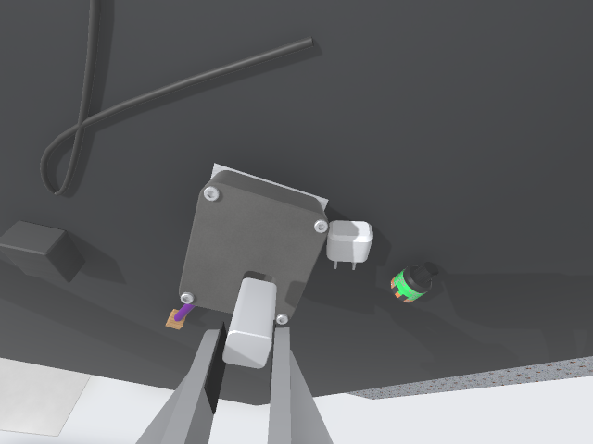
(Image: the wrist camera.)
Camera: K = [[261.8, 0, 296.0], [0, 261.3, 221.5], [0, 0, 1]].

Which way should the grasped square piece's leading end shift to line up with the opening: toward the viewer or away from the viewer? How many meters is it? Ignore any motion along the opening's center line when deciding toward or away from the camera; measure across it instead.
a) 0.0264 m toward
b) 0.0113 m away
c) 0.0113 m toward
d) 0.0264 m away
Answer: b
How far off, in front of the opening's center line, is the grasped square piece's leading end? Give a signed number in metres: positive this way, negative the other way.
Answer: 0.0113
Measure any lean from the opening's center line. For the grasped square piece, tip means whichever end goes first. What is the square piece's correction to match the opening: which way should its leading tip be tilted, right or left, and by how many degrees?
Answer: Left, 2 degrees
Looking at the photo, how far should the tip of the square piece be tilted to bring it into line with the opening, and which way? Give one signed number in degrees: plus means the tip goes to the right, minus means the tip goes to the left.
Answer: -2°
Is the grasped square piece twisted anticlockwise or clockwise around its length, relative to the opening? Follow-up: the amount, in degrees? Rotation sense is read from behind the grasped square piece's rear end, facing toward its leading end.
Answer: Anticlockwise, 3°
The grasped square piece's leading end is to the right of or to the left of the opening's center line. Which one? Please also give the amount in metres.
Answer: Right, 0.0003 m
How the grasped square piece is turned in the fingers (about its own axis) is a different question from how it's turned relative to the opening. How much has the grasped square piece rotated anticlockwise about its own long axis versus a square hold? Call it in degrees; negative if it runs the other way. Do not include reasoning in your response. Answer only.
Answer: -17
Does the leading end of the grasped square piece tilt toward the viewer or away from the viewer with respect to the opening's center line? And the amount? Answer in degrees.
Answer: 0°
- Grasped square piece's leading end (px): (257, 293)
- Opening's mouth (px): (257, 286)
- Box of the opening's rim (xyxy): [238, 270, 276, 301]
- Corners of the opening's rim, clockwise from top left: (246, 270), (276, 277), (267, 301), (238, 294)
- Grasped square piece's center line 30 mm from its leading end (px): (247, 349)
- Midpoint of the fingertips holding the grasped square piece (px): (250, 333)
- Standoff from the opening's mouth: 0.0202 m
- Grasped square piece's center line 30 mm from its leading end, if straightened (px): (250, 349)
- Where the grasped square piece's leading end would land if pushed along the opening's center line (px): (260, 268)
